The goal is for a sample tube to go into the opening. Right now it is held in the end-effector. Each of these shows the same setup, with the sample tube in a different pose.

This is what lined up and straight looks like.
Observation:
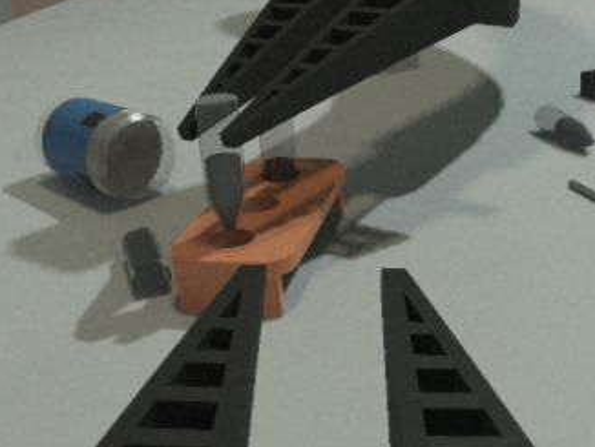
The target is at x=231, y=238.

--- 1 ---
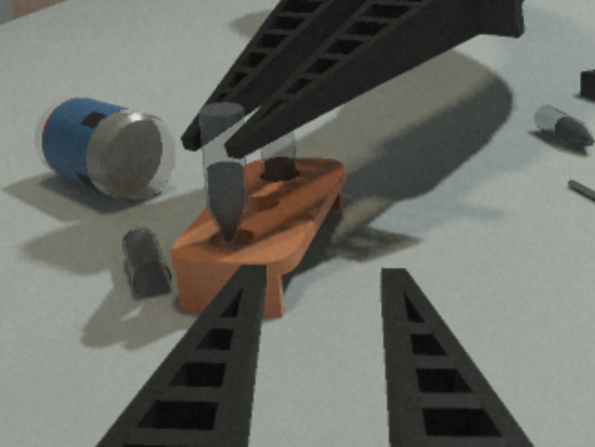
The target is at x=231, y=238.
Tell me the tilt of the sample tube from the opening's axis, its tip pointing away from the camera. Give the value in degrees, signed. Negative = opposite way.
+3

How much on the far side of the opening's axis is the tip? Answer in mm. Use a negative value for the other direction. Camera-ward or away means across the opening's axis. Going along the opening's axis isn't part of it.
-2.3
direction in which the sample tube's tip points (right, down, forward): [0.00, 0.85, 0.52]
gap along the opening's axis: 0.2 mm

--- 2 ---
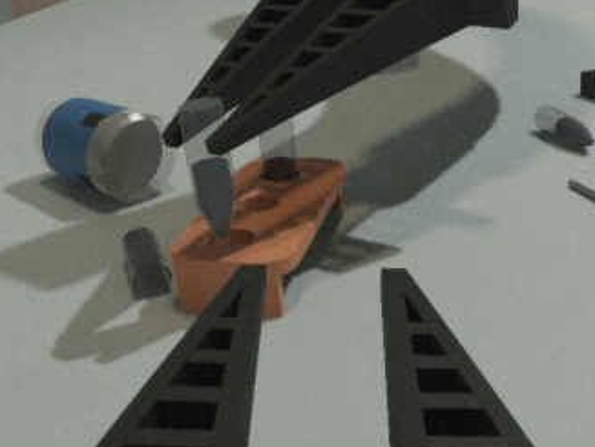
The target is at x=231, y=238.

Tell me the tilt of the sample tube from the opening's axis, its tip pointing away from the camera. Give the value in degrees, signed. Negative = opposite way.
+1

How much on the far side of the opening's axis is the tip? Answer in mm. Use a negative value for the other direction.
-7.7
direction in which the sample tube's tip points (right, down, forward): [0.11, 0.86, 0.50]
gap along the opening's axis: 3.4 mm

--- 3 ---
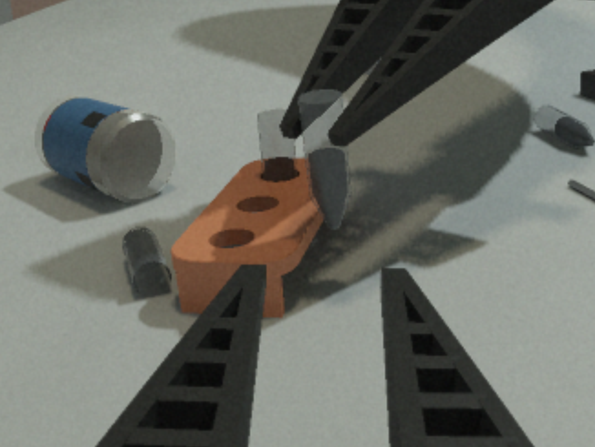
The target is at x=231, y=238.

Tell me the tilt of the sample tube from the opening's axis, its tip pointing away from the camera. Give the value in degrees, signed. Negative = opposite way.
+3
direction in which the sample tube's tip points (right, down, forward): [0.09, 0.84, 0.54]
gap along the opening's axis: 1.5 mm
